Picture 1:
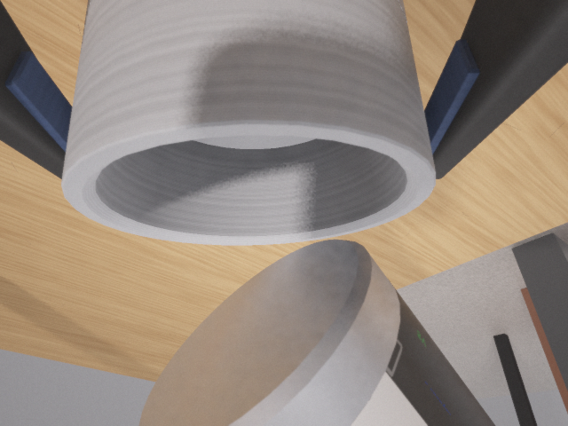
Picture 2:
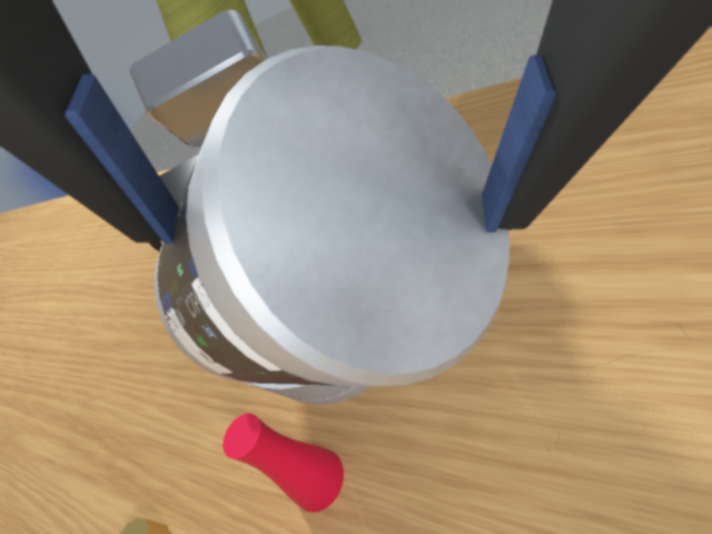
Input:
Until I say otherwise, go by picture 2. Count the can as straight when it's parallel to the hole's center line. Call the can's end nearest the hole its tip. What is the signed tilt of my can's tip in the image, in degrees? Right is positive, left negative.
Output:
-41.9°
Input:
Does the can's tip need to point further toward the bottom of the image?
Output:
Yes
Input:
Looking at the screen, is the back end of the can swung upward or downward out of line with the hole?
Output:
downward
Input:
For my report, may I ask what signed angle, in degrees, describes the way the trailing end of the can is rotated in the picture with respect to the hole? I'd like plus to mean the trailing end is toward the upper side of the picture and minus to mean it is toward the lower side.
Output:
-8.2°
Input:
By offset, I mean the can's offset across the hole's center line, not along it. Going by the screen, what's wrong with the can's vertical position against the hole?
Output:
It's low
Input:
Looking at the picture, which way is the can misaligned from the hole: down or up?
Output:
Down
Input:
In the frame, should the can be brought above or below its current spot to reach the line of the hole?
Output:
Above
